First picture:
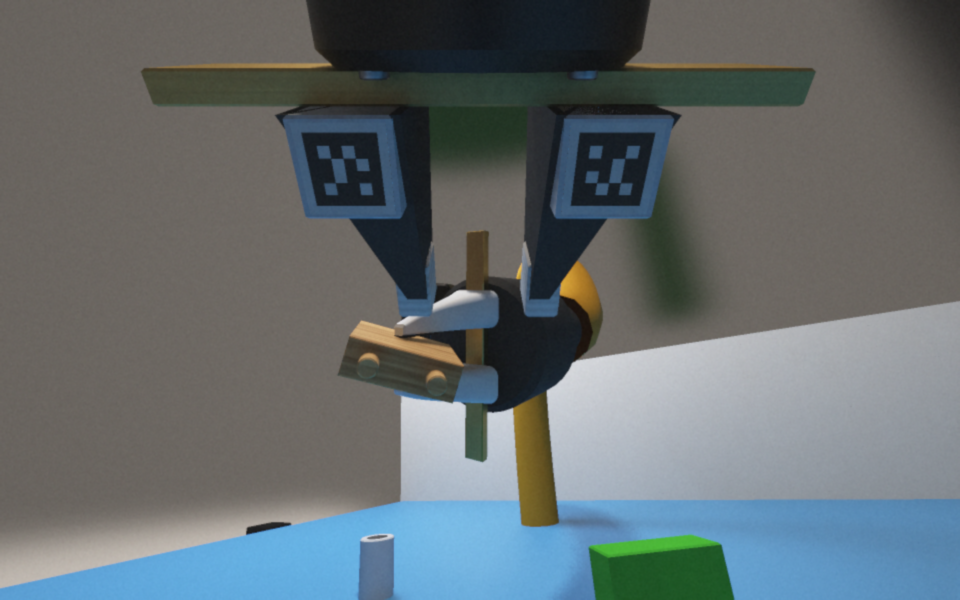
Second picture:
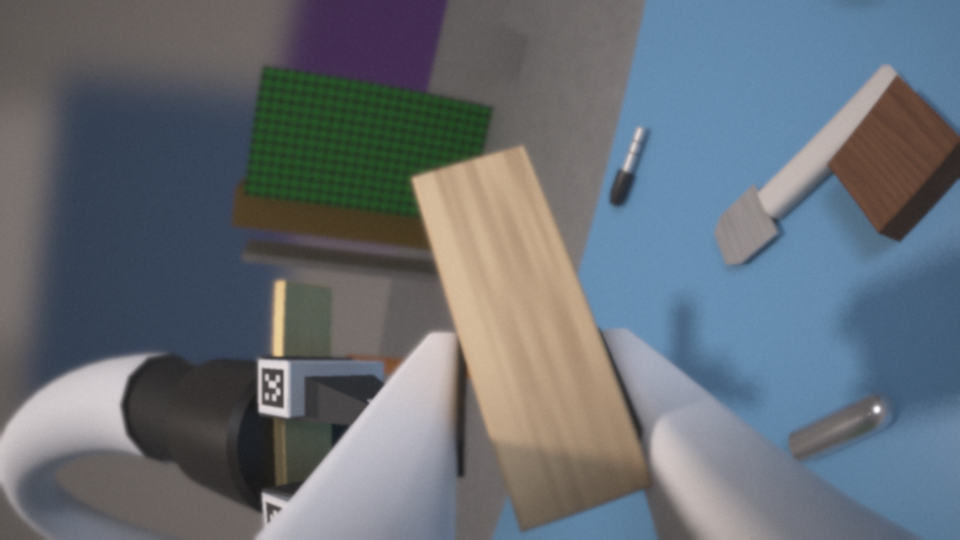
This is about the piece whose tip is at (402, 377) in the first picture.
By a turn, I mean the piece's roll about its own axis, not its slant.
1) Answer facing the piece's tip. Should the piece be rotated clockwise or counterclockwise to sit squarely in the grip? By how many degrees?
16 deg counterclockwise

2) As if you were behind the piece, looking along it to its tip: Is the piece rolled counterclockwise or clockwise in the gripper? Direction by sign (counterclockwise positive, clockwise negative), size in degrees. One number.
16
